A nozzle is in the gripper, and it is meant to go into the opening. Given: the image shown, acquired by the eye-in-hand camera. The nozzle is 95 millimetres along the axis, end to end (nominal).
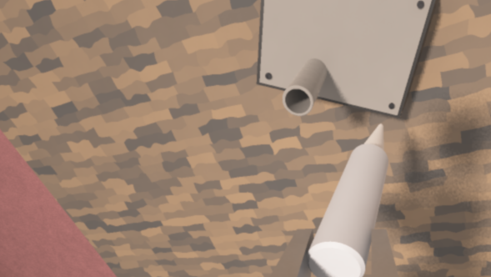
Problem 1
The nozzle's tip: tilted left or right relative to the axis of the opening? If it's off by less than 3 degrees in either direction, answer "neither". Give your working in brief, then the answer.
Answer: Tip at (380, 126)
50 mm back along its center line: (363, 178)
If it were straight, that would be at (384, 179)
The difference has a component of 19.3 px left
At about 2.73 px/mm, that's 19.3 / 2.73 = 7.1 mm
Its back end leans asin(7.1 / 50) = 8° that way, so its tip points right
Answer: Right
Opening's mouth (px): (297, 101)
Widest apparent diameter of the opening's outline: 27 px
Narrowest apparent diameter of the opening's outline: 23 px
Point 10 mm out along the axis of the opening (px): (293, 108)
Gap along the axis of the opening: 6.4 mm
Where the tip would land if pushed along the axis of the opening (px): (380, 121)
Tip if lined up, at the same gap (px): (295, 105)
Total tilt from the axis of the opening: 8 degrees
